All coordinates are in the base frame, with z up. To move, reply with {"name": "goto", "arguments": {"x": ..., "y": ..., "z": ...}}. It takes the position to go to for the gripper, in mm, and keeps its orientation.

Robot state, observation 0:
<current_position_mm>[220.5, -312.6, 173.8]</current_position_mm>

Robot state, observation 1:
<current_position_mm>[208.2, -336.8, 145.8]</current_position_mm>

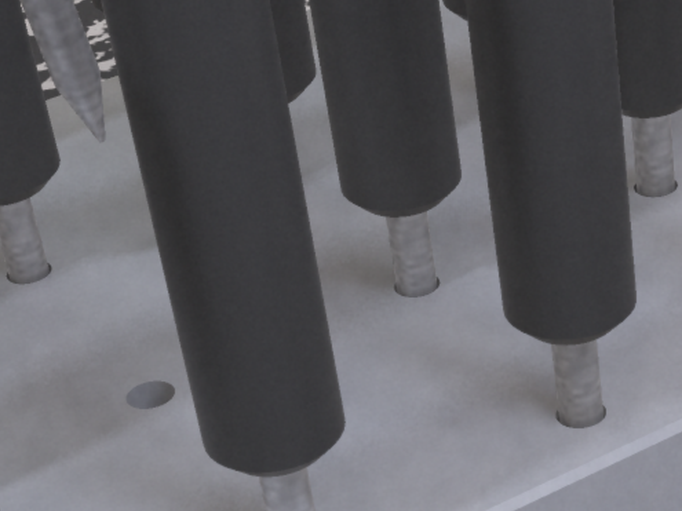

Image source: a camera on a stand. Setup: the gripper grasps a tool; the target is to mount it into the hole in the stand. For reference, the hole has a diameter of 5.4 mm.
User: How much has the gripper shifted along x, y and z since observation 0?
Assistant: [-12.3, -24.2, -28.0]

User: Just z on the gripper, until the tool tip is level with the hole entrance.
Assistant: {"name": "goto", "arguments": {"x": 208.2, "y": -336.8, "z": 114.6}}
